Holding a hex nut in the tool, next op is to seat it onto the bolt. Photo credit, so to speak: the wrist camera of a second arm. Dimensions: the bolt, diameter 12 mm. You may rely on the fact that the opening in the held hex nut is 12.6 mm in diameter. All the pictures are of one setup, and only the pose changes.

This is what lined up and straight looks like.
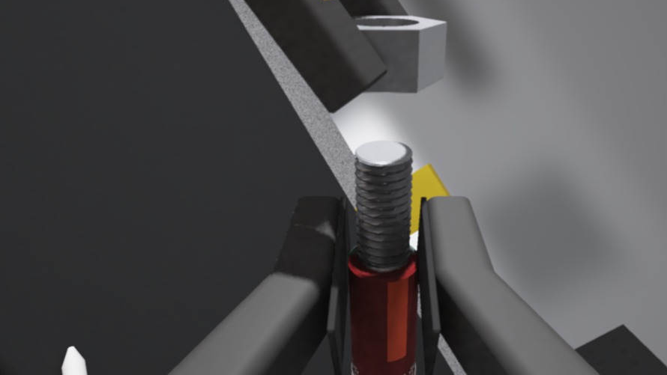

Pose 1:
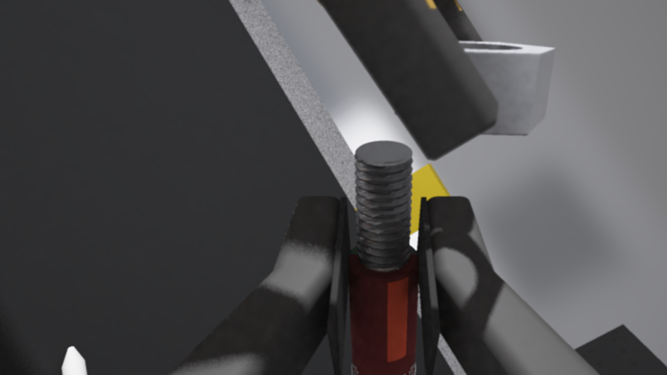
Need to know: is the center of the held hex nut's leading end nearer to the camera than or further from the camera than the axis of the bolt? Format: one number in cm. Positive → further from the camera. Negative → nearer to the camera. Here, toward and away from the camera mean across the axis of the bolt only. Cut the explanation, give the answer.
-1.69

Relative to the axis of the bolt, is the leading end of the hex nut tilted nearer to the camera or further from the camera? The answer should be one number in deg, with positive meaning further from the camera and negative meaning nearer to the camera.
-5
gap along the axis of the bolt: 1.32 cm

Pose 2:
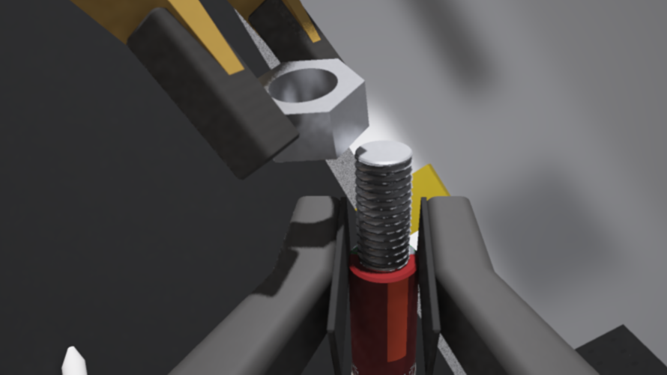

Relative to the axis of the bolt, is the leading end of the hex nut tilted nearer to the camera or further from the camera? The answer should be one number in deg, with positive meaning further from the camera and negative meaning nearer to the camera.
+14
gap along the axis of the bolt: 0.42 cm

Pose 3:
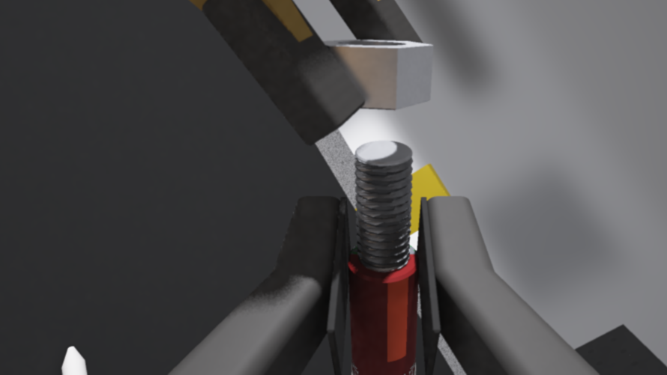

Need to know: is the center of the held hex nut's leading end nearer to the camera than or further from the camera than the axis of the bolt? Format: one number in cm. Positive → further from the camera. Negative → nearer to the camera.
+0.06

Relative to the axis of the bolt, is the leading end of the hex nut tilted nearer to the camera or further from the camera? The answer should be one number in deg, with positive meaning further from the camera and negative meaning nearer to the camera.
-6
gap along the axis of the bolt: 1.05 cm
